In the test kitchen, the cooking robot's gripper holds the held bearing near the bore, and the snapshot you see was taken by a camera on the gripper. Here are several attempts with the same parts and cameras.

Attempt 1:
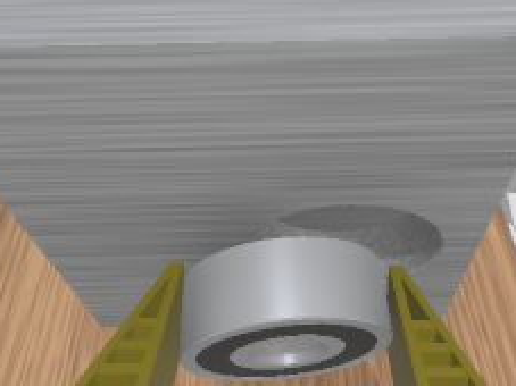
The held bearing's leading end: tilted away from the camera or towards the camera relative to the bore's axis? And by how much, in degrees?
Towards, 1°
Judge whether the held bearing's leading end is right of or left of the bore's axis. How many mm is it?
Left, 11.8 mm
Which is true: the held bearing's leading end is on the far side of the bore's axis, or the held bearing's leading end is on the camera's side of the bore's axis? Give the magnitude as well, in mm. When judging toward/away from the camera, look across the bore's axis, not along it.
Camera's side, 1.0 mm

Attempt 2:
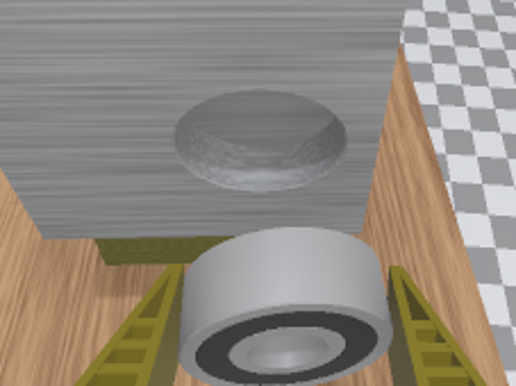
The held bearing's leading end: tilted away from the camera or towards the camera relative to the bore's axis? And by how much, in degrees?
Away, 3°
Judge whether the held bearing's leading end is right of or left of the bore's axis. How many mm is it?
Right, 4.8 mm
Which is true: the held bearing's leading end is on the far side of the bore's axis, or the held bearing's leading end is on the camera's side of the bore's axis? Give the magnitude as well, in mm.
Far side, 4.5 mm

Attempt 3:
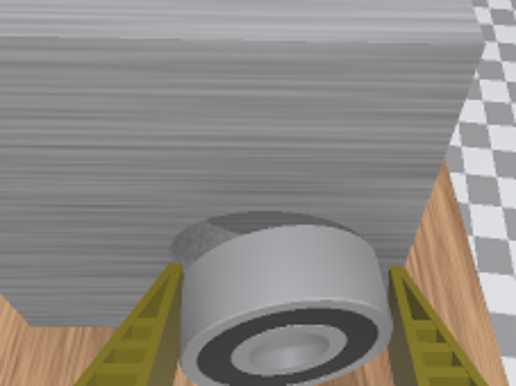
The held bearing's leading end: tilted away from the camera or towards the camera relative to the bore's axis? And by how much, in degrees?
Away, 6°
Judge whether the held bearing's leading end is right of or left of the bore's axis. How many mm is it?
Right, 2.2 mm
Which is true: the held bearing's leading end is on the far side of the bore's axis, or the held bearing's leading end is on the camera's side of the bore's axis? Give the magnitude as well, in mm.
Far side, 1.3 mm

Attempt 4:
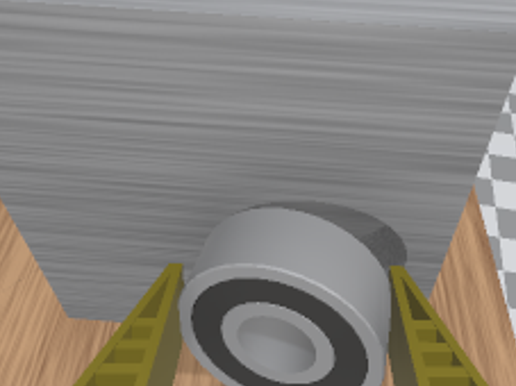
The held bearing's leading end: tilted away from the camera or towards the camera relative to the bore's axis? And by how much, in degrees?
Away, 13°
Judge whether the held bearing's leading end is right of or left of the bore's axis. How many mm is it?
Left, 2.4 mm
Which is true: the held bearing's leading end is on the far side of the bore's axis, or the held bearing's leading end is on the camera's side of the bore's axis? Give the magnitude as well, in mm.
Far side, 0.1 mm

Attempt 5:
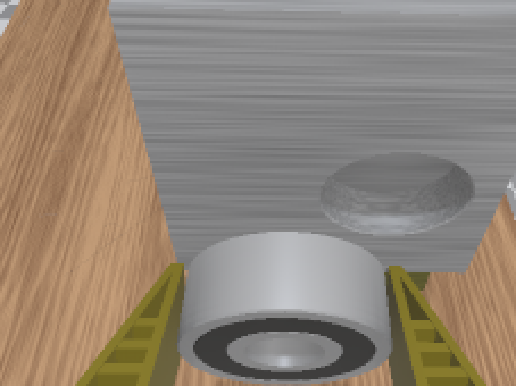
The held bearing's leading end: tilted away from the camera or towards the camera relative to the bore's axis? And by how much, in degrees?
0°
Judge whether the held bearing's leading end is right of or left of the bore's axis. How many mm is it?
Left, 23.9 mm
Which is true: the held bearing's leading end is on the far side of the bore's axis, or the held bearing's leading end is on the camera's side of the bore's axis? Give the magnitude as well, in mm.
Camera's side, 19.2 mm

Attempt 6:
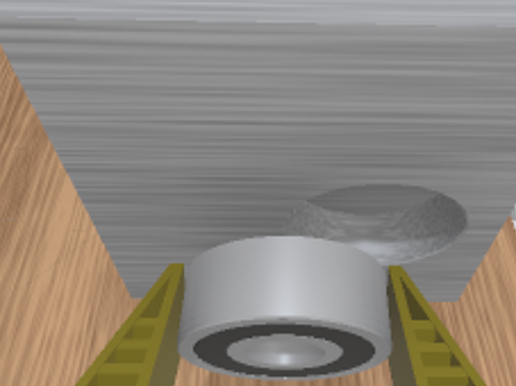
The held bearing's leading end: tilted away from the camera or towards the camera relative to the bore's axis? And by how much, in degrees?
0°
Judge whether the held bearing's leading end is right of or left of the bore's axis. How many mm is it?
Left, 17.5 mm
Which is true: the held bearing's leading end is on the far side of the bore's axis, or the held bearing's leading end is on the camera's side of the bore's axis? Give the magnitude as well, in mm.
Camera's side, 5.0 mm
